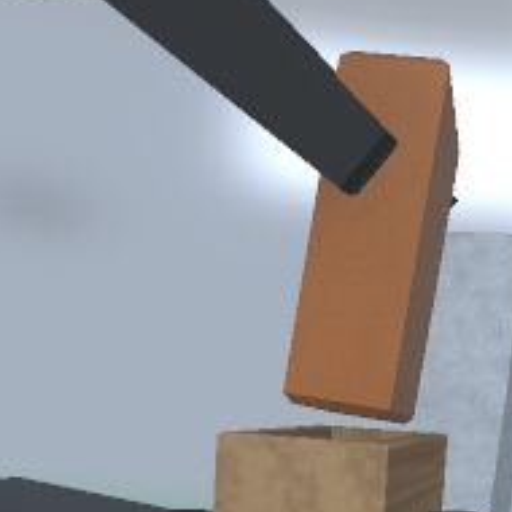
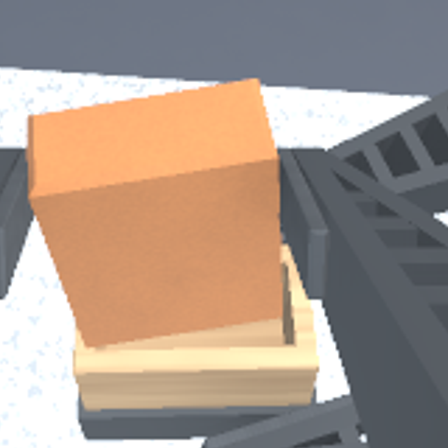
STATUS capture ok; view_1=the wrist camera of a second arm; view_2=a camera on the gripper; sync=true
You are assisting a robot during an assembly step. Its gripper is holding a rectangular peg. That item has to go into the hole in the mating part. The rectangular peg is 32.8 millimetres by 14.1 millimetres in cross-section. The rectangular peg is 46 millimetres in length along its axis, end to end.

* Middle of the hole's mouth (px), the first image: (346, 432)
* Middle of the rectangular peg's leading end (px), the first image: (354, 415)
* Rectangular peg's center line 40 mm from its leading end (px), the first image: (401, 141)
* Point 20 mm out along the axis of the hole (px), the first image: (355, 292)
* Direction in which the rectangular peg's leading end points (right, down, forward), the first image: [-0.17, 0.98, 0.04]
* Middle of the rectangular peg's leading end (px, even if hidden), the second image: (179, 298)
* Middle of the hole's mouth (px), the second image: (192, 305)
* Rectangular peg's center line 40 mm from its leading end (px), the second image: (151, 157)
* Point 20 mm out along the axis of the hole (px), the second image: (191, 254)
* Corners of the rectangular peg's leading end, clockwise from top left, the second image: (89, 282), (260, 254), (274, 315), (93, 344)
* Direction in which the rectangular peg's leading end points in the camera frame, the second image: [0.13, 0.66, 0.74]
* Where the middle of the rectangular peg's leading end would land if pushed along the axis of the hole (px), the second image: (179, 304)
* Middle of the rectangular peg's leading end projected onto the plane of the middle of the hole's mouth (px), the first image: (353, 432)

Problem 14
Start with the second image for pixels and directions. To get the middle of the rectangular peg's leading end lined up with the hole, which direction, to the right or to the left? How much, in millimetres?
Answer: Right, 2 mm

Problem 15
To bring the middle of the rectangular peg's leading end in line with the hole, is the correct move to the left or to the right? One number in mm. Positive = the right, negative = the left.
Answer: 2

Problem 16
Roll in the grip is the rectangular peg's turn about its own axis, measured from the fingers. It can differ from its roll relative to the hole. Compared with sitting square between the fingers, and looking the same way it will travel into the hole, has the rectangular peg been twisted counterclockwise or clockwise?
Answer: counterclockwise

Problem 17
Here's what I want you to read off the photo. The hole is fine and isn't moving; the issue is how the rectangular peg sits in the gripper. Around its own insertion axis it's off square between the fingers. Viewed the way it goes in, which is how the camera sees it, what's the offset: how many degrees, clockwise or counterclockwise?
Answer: 6.6 degrees counterclockwise

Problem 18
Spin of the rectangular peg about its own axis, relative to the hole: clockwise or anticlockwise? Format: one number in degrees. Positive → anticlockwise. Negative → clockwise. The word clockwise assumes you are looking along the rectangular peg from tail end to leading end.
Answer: 6.3

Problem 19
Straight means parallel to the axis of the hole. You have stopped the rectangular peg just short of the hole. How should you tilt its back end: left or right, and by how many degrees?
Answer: Right, 3.8°

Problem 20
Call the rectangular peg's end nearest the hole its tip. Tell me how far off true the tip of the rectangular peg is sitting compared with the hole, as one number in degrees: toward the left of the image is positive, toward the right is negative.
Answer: -3.8°

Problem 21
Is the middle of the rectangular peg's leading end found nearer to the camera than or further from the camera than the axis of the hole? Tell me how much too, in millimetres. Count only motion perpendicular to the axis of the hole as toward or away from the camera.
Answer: 0 mm

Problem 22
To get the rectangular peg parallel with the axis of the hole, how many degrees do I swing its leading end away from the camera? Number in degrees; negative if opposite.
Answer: 5.5
